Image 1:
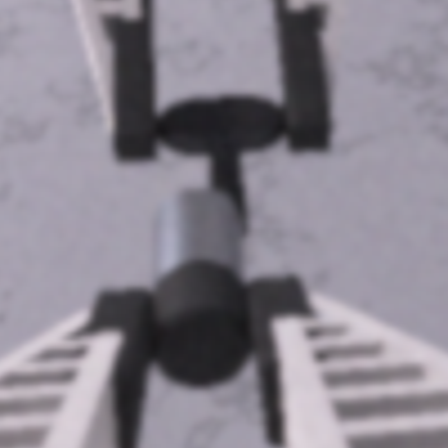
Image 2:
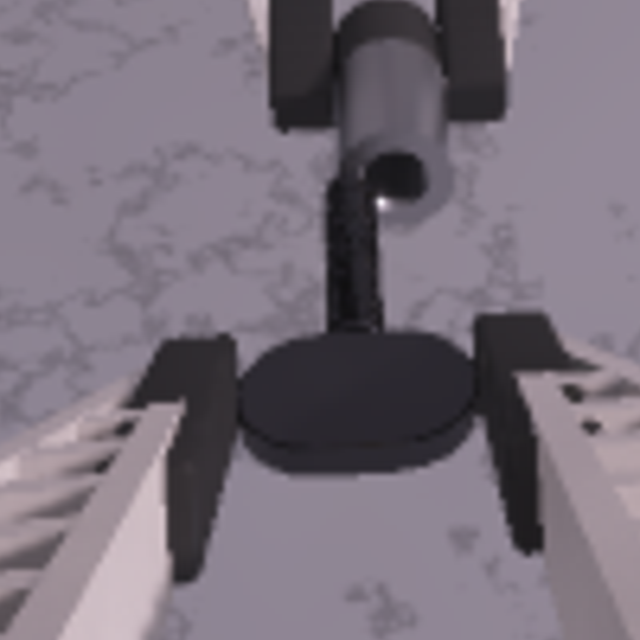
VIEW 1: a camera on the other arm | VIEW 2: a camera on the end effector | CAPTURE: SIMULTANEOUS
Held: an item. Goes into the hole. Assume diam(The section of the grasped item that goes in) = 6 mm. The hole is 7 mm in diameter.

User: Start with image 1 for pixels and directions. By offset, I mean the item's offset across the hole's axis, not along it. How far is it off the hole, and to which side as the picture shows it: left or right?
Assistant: 5 mm to the right

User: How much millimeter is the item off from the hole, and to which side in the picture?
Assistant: 5 mm to the right

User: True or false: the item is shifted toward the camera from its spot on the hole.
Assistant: False

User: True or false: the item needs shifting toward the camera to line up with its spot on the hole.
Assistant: True

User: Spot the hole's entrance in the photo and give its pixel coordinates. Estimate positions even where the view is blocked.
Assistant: x=197, y=225

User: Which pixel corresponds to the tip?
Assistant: x=231, y=229

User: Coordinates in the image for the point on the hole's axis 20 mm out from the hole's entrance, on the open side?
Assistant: x=194, y=160

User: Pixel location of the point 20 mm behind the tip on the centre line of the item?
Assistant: x=225, y=163

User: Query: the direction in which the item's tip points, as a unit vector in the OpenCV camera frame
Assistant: [0.08, 0.39, -0.92]

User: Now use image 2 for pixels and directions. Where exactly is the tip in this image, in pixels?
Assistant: x=349, y=192

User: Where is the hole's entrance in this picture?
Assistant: x=395, y=180

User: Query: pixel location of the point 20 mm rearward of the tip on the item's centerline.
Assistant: x=354, y=306

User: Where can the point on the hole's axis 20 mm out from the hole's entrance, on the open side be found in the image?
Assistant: x=403, y=294

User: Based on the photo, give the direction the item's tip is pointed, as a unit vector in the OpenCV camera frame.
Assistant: [-0.07, -0.46, 0.89]

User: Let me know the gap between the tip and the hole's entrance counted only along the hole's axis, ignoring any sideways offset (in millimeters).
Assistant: 0

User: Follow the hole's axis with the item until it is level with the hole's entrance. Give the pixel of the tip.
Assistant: x=349, y=191

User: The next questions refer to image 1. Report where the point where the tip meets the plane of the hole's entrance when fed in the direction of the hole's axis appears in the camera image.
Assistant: x=231, y=230

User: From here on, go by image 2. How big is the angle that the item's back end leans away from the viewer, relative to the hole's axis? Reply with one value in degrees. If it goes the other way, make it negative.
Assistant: -0.7
